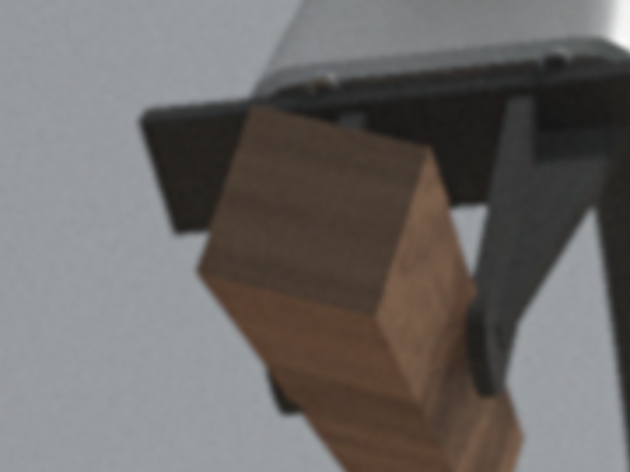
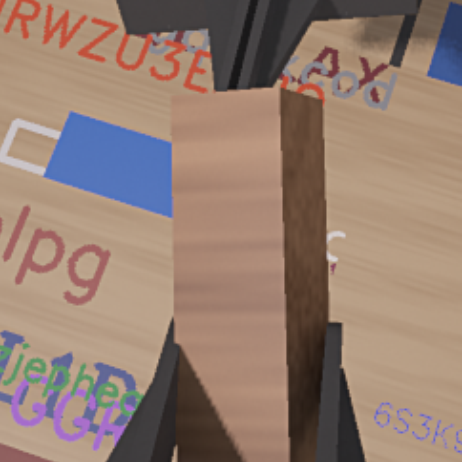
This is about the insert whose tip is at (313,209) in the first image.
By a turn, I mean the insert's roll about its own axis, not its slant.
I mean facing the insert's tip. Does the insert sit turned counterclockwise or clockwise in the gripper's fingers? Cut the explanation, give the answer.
Clockwise
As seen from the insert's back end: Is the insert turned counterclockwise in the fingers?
Yes
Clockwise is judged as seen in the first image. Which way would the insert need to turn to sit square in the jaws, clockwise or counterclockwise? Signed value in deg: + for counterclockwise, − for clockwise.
18
